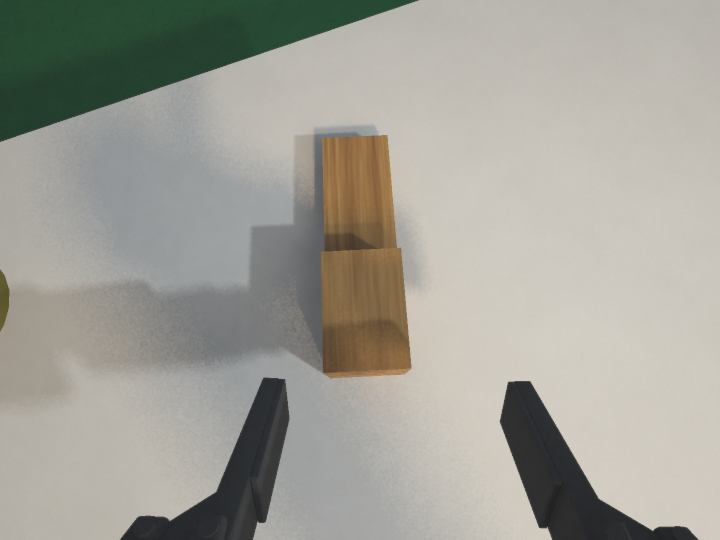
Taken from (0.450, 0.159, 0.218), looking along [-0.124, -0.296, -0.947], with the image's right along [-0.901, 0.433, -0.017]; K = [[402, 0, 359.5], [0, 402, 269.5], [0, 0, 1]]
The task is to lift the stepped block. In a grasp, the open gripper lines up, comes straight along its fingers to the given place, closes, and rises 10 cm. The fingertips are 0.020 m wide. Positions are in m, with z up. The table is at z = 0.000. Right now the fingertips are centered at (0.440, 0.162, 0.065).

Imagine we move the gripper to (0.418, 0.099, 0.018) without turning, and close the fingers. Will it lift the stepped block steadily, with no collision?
Yes
